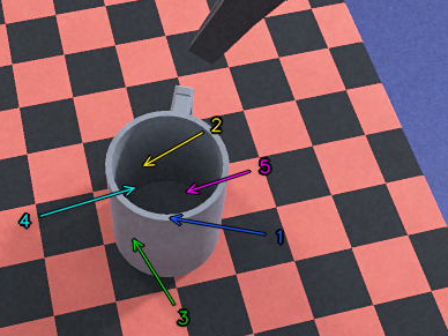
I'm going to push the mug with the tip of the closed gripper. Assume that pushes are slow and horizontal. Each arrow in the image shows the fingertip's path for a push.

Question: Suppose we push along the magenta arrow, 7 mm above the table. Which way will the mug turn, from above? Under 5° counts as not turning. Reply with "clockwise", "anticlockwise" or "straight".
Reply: anticlockwise

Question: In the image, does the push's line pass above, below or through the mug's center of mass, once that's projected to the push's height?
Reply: Above it

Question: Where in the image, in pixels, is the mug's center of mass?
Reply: (168, 192)

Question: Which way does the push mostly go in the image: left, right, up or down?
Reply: left

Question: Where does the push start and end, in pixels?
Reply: From (249, 171) to (187, 191)
